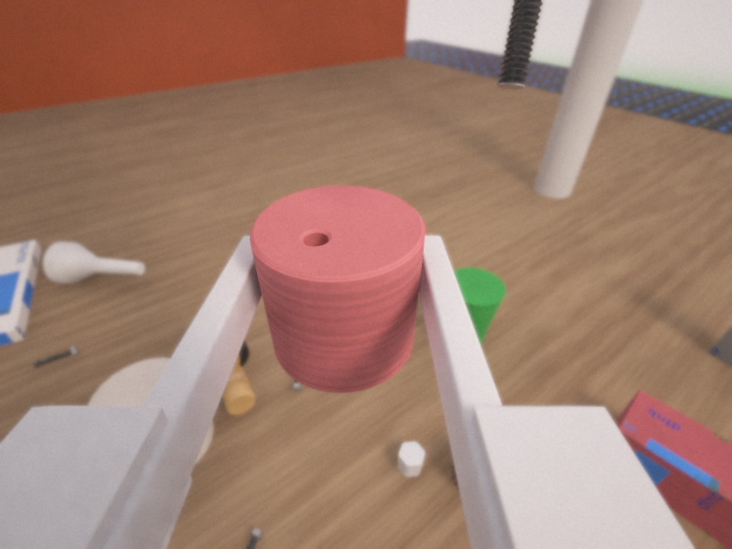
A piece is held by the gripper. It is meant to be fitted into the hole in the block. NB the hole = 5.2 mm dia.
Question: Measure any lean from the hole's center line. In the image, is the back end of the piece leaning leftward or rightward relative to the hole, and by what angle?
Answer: Rightward, 4°
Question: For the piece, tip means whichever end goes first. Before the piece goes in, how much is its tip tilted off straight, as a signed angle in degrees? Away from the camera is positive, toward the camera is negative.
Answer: -20°
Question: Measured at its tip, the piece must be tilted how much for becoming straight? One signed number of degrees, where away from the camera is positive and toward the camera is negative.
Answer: +20°
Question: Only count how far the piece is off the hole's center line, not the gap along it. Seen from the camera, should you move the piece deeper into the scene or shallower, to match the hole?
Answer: Deeper
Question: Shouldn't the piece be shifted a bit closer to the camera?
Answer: No
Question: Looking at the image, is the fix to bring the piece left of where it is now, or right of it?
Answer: The fix is to bring it left.
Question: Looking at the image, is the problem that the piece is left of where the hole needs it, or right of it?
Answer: It's right of it.
